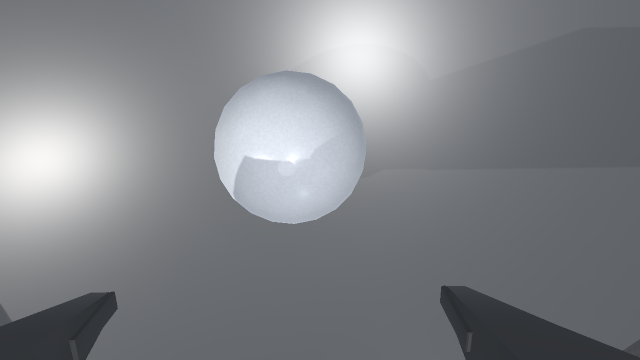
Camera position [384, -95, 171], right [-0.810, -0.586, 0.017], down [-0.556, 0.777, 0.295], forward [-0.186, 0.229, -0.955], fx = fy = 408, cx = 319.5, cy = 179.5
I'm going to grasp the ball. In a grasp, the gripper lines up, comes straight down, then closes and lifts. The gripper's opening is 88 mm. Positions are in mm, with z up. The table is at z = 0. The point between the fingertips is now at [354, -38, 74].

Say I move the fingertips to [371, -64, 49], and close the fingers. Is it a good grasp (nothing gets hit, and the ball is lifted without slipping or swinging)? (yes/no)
no
